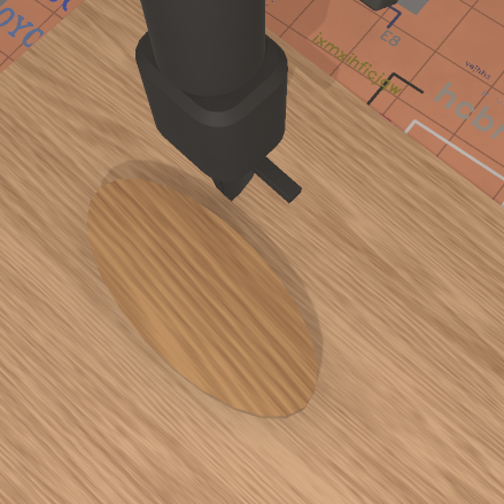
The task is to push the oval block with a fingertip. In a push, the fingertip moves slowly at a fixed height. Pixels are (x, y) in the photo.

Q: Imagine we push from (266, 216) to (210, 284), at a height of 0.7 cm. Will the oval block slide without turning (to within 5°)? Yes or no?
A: Yes
